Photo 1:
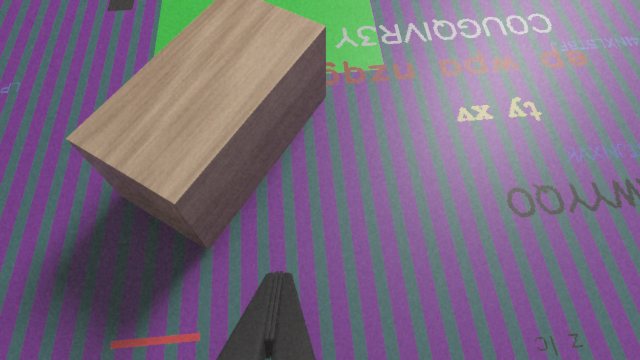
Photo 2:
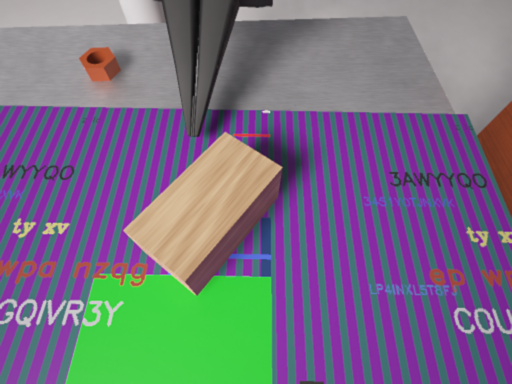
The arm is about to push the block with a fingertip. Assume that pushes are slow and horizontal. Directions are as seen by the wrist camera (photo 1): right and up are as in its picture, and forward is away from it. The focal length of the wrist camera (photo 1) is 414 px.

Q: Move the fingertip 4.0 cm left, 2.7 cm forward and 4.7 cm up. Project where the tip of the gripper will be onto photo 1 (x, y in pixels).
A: (197, 159)

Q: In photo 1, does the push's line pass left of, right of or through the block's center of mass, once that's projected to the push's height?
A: Left of it

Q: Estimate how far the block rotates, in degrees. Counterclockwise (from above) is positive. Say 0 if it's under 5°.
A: -25

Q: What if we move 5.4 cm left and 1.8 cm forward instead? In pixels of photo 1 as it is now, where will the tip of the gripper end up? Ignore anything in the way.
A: (156, 269)
